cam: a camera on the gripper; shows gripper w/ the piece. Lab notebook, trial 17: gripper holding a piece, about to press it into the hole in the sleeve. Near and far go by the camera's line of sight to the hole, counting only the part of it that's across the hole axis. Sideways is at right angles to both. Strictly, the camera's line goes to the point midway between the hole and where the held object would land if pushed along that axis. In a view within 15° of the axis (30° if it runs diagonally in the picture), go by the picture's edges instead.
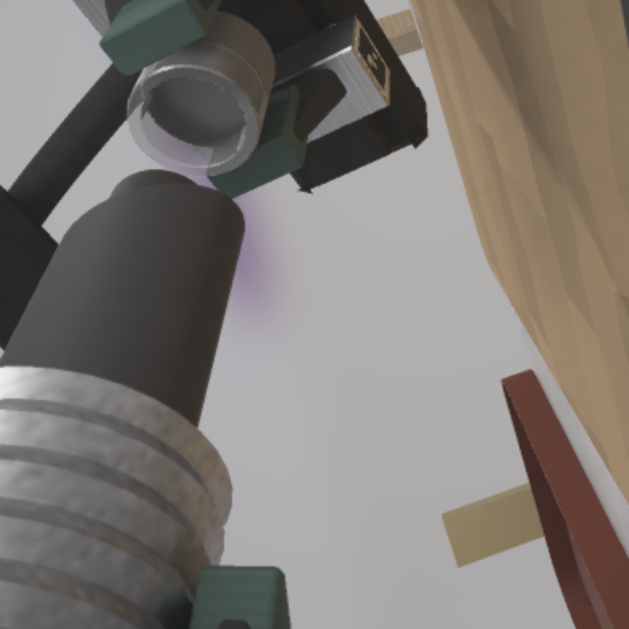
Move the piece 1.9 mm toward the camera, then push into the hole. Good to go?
Yes. It's already straight, so go ahead.
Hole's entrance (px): (193, 124)
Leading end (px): (163, 209)
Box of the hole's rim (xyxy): [140, 78, 245, 166]
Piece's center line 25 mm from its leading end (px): (121, 319)
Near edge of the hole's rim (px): (209, 82)
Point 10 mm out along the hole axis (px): (181, 154)
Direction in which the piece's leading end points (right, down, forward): [-0.02, -0.55, 0.84]
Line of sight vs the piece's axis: 40°
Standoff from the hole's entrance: 23.2 mm
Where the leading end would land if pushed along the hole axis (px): (192, 132)
